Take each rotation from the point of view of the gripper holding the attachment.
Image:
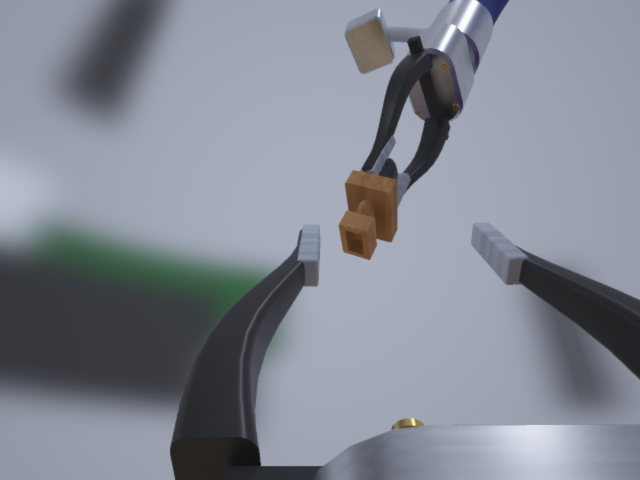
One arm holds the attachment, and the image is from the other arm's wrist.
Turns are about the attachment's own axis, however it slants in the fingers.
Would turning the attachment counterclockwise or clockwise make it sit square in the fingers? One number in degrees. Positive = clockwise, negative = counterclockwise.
18.9
